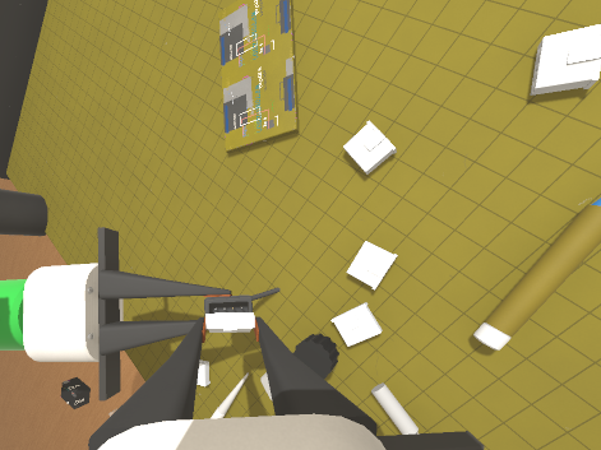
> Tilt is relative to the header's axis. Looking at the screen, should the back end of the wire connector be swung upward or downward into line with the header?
downward

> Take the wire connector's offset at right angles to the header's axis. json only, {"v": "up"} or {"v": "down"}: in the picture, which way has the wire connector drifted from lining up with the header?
{"v": "down"}

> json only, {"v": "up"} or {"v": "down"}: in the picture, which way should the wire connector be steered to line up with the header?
{"v": "up"}
